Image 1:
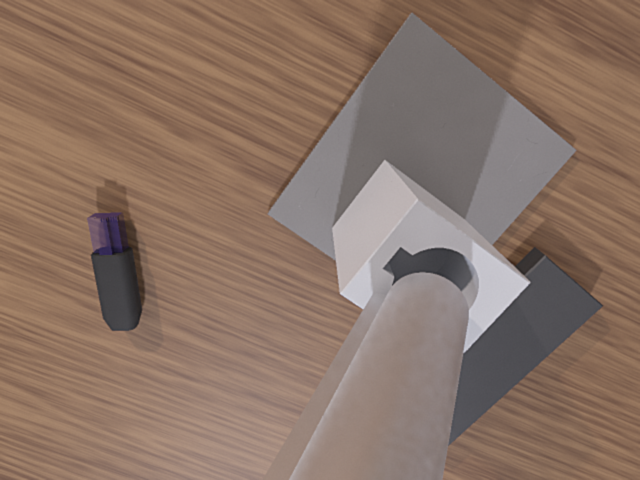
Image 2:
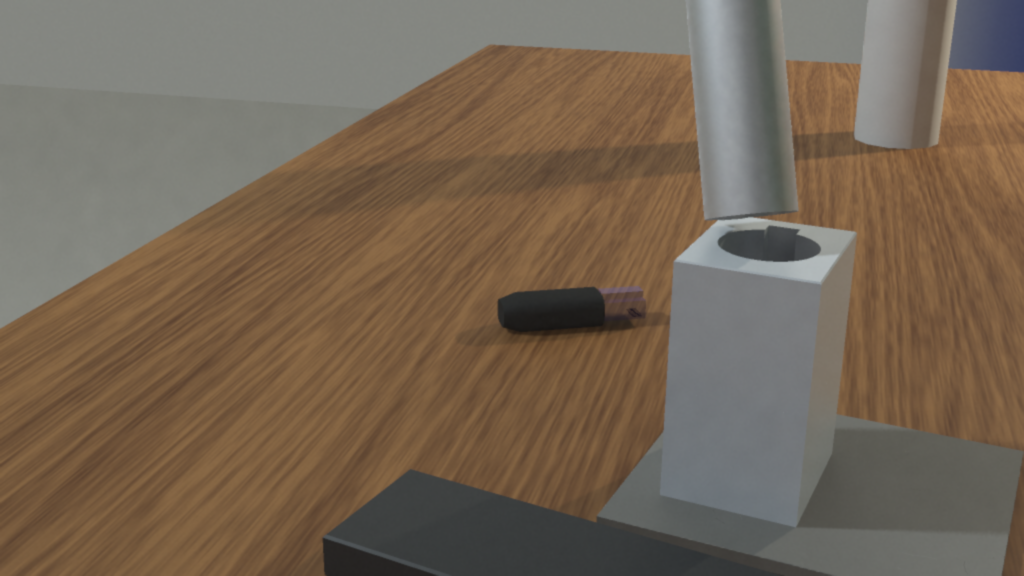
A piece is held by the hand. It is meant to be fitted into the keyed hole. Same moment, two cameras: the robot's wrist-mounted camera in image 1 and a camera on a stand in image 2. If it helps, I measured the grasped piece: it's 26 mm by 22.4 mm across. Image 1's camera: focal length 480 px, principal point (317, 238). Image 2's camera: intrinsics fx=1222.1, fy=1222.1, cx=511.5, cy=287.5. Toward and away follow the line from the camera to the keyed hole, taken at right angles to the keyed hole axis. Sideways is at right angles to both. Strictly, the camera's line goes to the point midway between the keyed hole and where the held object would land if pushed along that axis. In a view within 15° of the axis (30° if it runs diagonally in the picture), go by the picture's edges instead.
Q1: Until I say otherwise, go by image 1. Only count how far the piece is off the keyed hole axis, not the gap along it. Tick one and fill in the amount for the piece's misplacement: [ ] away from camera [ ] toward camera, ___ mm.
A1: Away from camera, 1 mm

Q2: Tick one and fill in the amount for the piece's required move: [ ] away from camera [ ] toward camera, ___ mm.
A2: Toward camera, 1 mm

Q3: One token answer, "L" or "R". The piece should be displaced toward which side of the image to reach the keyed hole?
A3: R

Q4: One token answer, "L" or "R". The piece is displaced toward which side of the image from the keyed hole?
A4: L

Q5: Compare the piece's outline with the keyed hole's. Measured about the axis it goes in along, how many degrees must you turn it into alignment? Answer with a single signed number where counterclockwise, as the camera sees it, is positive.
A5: -36 degrees

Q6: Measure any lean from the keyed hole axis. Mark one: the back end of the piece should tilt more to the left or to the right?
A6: right

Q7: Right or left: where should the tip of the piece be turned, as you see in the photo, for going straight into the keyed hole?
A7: left

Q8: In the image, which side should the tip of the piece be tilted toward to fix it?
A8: Left
